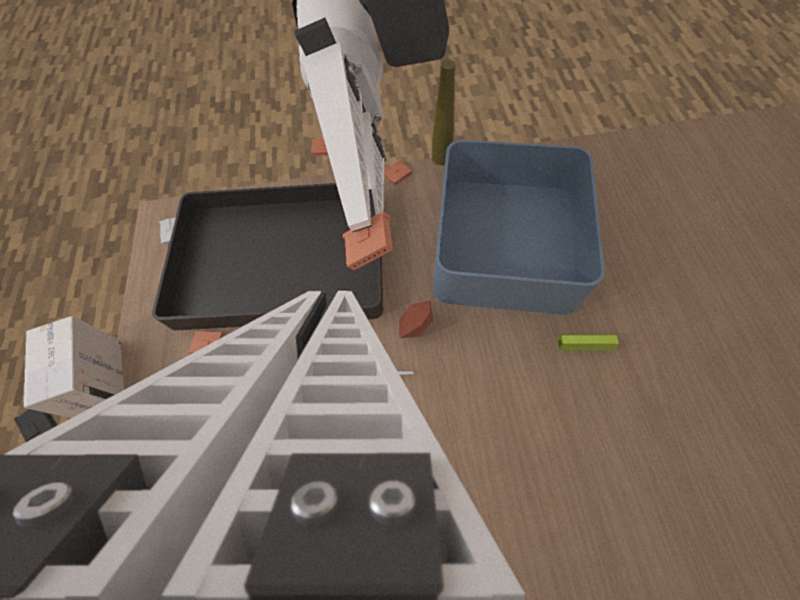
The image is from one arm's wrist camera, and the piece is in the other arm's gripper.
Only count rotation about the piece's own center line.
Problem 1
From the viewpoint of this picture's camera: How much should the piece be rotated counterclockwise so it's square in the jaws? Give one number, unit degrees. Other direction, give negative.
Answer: -18
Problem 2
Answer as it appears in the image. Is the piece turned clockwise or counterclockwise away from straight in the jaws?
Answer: counterclockwise
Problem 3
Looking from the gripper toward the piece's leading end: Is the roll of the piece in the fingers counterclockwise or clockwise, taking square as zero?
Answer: clockwise
